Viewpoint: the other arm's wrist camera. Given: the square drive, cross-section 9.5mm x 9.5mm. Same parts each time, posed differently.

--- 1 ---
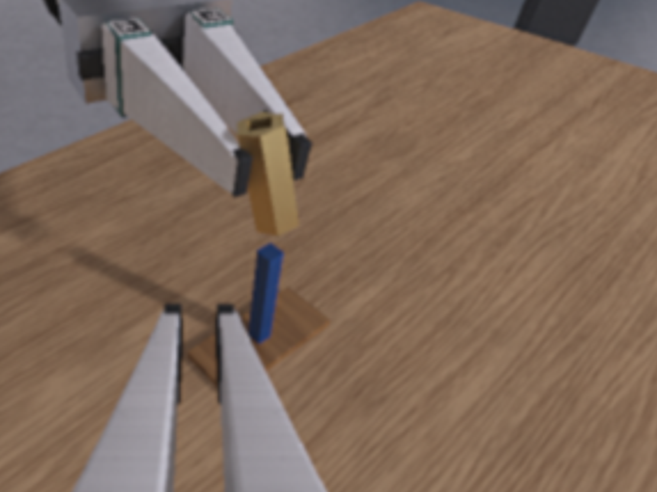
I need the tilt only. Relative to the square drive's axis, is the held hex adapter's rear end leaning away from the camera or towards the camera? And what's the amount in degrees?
away, 3°
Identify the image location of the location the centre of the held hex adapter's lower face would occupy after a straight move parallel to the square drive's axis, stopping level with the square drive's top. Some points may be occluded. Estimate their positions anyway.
(273, 250)
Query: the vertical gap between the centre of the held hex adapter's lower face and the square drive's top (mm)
17.3 mm

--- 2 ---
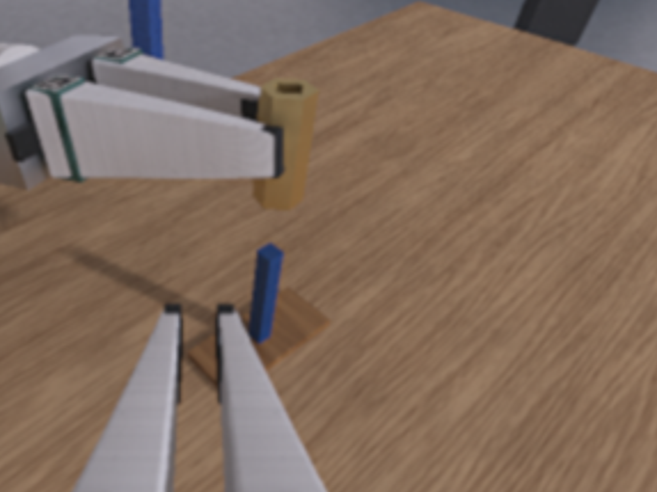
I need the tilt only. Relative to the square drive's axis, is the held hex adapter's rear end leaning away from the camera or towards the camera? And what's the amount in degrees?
away, 4°
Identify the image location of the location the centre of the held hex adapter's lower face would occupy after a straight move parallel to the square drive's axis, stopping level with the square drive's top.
(270, 251)
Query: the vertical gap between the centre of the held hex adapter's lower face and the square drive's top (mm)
31.5 mm

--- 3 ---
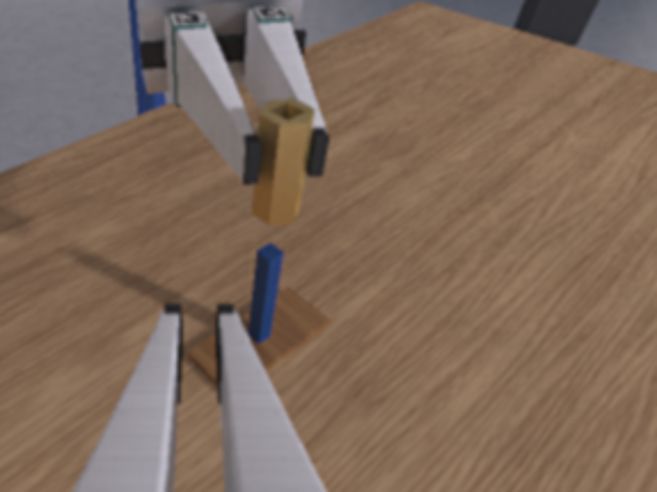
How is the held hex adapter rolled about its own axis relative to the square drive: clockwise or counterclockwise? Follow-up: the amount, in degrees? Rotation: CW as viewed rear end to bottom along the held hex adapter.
0°
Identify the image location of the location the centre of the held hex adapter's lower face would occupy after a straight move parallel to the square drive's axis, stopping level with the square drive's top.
(270, 251)
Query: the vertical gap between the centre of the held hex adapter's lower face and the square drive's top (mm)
24.2 mm

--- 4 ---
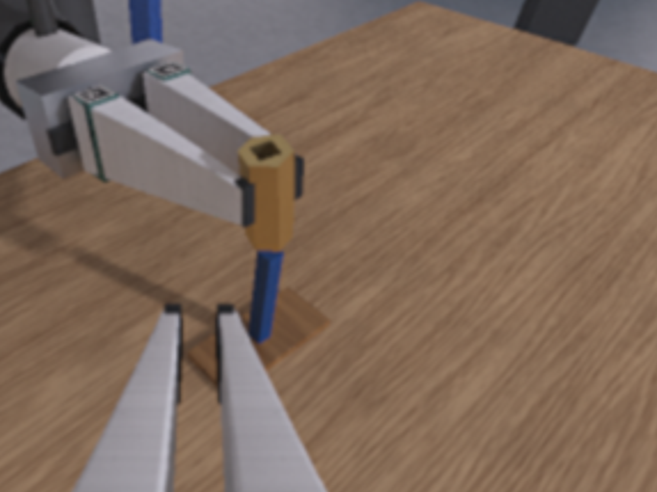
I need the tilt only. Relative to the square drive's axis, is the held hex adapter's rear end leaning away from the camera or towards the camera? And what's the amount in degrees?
towards, 6°
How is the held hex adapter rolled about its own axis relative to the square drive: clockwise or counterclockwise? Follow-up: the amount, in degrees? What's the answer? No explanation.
clockwise, 19°
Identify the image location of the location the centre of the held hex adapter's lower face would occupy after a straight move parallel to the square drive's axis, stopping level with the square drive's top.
(266, 253)
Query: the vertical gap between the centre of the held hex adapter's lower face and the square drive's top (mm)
11.3 mm
